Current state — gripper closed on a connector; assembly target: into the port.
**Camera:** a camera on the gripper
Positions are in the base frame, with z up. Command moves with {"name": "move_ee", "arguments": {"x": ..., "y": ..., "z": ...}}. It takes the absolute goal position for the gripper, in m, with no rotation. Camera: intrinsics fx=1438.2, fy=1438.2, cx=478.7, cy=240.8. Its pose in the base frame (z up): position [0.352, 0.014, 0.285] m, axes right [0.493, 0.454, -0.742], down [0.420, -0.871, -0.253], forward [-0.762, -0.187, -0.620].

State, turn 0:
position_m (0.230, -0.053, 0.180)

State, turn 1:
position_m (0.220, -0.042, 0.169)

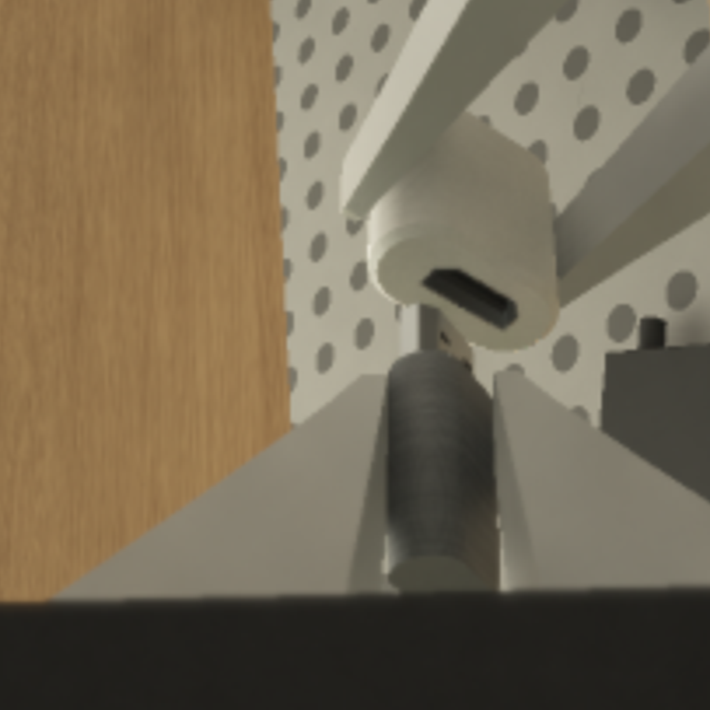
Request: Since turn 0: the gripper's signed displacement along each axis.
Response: (-0.010, 0.011, -0.011)
